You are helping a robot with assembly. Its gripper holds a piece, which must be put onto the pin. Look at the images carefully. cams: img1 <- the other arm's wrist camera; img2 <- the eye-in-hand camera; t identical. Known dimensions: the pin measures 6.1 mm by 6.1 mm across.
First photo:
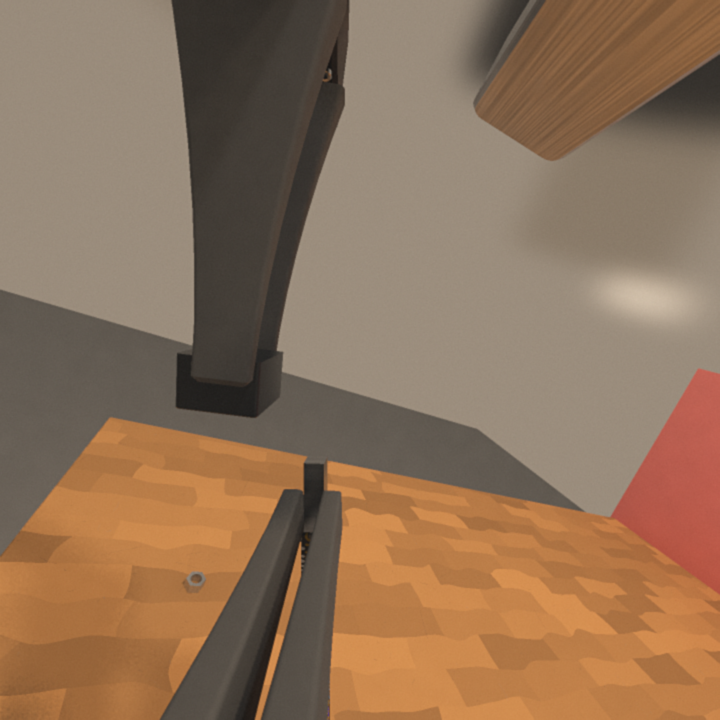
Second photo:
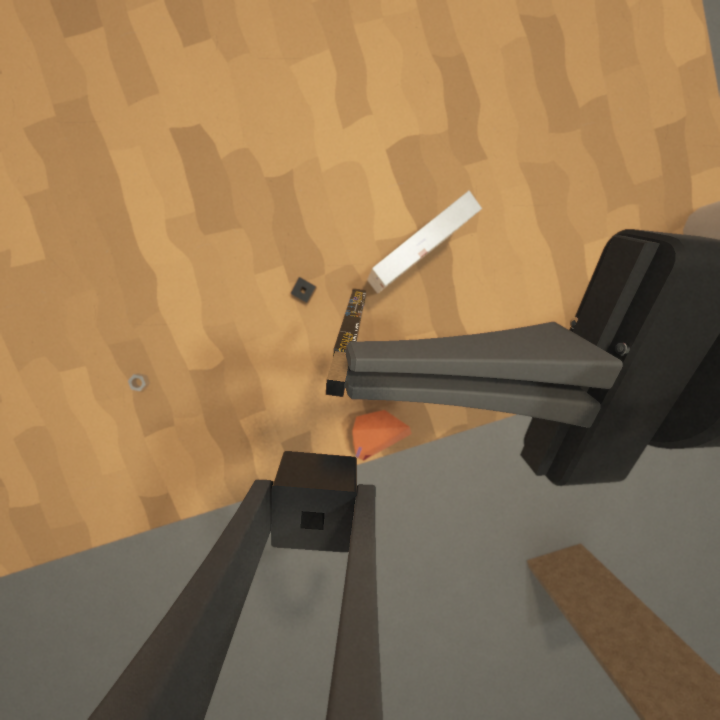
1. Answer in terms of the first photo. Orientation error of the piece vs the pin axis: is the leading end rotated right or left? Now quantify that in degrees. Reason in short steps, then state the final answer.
Leading end at [232, 402]
10 mm back along its center line: [234, 370]
If it were straight, that would be at [232, 369]
The difference has a component of 2.7 px right
At about 3.49 px/mm, that's 2.7 / 3.49 = 0.8 mm
Its back end leans asin(0.8 / 10) = 5° that way, so its leading end points left
Answer: left, 5°
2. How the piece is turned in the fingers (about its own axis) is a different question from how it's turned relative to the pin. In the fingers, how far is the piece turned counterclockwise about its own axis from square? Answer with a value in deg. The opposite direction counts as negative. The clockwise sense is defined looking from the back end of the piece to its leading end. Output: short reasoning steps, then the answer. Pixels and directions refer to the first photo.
Across its leading end, its midline runs from [195, 397] to [269, 406]
Square in the fingers, that would run from [193, 398] to [271, 405]
So it's rolled about 6° clockwise
Answer: -6
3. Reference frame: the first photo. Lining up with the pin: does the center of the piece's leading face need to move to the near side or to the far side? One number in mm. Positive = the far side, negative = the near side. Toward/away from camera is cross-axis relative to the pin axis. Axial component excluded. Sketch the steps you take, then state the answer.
The first photo: leading end at [232, 402], pin at [315, 459]
The second photo: leading end at [318, 482], pin at [335, 388]
Let g be the gap along the axis, d the offset away from the first photo's camera, and s the offset to the right in the first photo
s ≈ -24.4 mm
In the first photo it looks 17.9 mm out along the axis: 0.93 g + 0.35 d + 0.04 s = 17.9
In the second photo it looks 2.3 mm across the axis (right is positive): -0.9 d - 0.43 s = 2.3
Solving: g = 16.9 mm, d = 9.1 mm
Answer: -9.1
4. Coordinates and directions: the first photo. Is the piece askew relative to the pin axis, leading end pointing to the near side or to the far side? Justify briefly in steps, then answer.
If it were straight, the piece would be seen about 79° from end-on
It's seen about 73° from end-on
Its back end leans 79 - 73 = 6° to the near side, so its leading end points to the far side
Answer: far side
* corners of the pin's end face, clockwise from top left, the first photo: [307, 455], [327, 456], [324, 463], [303, 463]
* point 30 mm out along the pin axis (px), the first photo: [315, 361]
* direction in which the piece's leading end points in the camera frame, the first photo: [-0.11, 0.98, 0.16]
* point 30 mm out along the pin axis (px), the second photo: [319, 450]
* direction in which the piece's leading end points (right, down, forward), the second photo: [0.00, -0.38, 0.93]
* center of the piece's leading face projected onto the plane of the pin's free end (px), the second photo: [326, 447]
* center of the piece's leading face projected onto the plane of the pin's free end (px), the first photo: [233, 455]
